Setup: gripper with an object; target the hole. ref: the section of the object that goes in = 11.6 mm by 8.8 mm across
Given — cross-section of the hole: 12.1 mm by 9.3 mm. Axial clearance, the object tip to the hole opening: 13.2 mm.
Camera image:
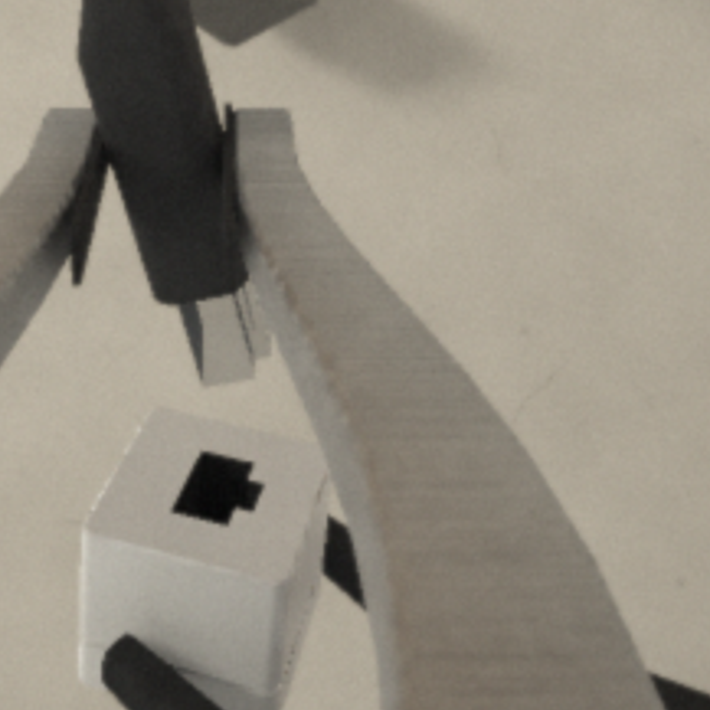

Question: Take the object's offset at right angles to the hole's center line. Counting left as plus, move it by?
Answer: 0.7 mm
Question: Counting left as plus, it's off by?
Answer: -0.7 mm
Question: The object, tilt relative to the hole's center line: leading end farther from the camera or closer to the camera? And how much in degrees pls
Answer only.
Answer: 9° farther
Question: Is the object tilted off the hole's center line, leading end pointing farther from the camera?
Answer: yes
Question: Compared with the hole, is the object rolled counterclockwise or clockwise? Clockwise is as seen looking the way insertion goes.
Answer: counterclockwise
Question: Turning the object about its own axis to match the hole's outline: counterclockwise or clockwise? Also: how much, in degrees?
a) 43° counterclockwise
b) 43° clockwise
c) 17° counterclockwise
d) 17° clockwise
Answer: d
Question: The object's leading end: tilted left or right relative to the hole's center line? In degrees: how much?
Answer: 15° right
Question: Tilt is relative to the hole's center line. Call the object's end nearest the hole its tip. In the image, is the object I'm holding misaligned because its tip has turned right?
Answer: Yes
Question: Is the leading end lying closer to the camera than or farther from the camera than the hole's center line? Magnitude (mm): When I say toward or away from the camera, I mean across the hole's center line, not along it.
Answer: 9.4 mm farther
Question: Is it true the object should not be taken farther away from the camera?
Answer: Yes
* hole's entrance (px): [214, 486]
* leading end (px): [228, 352]
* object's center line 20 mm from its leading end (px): [192, 226]
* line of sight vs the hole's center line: 50°
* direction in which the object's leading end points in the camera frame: [0.21, 0.85, 0.48]
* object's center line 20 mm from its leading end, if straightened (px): [238, 211]
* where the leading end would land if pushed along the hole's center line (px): [222, 438]
